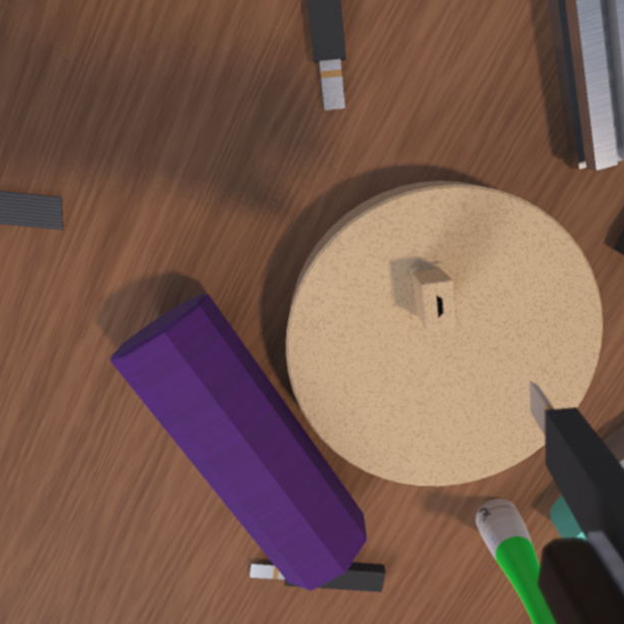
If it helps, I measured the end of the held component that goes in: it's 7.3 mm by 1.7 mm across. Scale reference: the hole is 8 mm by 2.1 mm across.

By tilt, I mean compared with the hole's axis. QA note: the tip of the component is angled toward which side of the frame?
Right
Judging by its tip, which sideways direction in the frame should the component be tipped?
Left
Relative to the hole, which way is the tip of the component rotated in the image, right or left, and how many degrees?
Right, 5.4 degrees
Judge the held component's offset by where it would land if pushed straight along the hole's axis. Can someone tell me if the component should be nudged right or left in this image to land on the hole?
It should be nudged left.
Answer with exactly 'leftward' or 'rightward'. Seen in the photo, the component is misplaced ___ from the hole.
rightward
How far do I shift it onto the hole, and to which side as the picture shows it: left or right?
5 mm to the left
